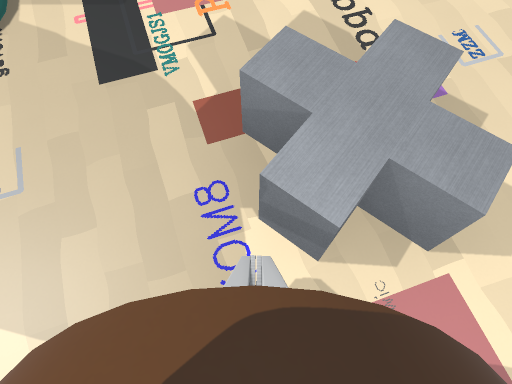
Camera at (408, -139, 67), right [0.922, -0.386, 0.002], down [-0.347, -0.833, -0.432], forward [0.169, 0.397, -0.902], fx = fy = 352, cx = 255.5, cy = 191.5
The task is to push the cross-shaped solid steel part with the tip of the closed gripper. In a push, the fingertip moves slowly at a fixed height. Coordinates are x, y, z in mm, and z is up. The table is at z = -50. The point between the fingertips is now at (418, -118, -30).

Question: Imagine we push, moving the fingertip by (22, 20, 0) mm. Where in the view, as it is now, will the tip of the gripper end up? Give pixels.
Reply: (296, 180)

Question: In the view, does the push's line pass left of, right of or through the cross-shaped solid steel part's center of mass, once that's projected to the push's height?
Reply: Left of it

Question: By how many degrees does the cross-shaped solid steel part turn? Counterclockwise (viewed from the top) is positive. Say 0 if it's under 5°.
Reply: -6
